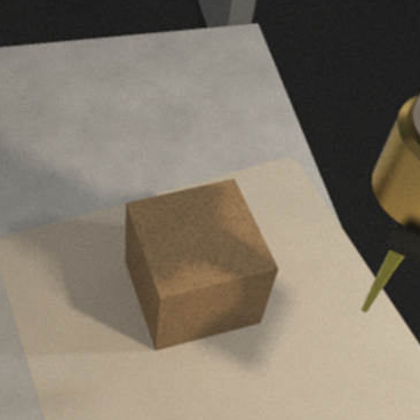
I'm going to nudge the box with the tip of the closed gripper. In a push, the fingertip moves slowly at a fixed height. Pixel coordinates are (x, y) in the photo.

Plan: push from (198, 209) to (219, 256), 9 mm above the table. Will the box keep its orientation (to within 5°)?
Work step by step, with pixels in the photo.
In the photo, it goes mostly down.
The center of mass is at (194, 264). Projected to the push's height, it's at (191, 286).
The push's line passes right of the center of mass.
Pushing down, right of the center of mass, turns it clockwise.
Answer: No.
